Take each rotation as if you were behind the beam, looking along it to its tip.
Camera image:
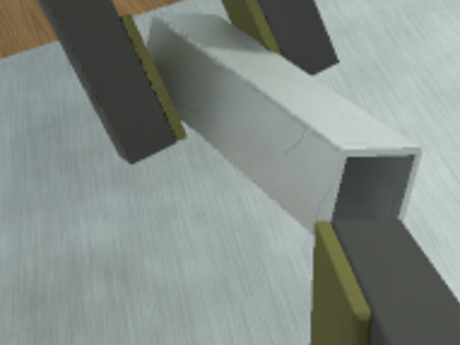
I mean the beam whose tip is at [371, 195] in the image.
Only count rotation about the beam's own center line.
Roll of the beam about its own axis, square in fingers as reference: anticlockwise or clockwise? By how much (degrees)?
anticlockwise, 31 degrees

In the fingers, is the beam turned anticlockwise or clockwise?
anticlockwise
